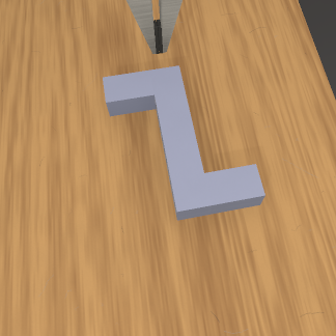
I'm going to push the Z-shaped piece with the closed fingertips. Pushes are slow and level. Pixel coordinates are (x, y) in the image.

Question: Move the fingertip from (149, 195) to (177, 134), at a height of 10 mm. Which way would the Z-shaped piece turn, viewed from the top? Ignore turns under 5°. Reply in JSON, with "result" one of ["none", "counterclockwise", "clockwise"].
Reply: {"result": "counterclockwise"}
